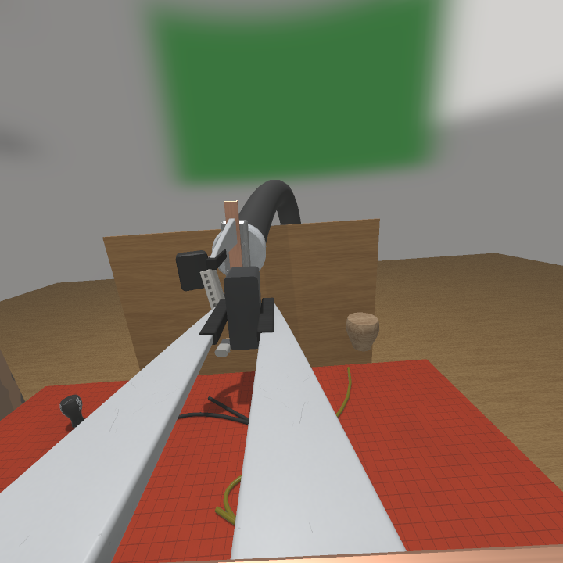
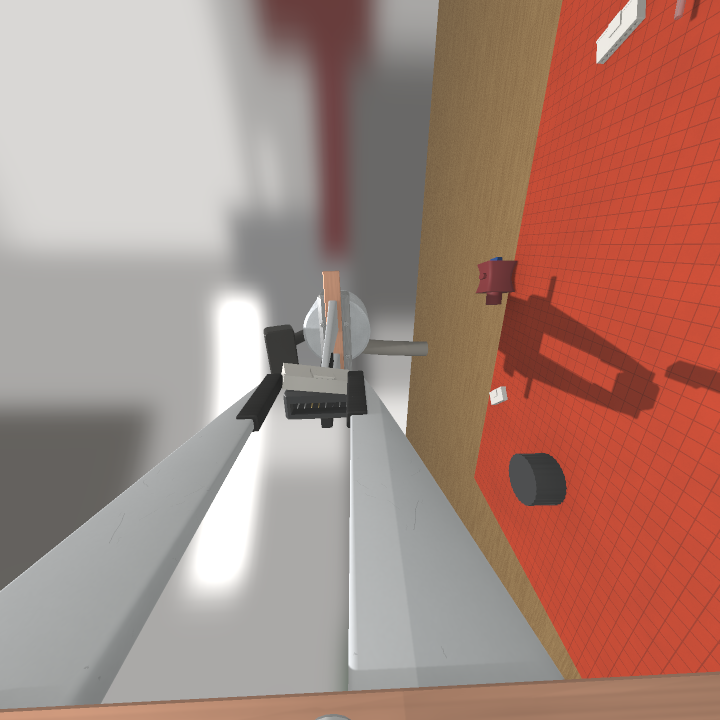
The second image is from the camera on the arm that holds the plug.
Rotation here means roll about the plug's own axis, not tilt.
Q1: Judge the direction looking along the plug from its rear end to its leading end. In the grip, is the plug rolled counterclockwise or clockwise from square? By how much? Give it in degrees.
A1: 15° clockwise

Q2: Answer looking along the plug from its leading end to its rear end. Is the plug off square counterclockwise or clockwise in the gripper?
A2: counterclockwise

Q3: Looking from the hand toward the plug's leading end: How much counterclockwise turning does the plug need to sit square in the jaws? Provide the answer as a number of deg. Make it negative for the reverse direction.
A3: 15

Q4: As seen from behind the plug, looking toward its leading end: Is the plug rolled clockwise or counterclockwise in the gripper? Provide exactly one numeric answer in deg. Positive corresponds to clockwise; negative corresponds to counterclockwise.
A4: 15

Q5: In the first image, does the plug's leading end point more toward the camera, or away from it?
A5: toward
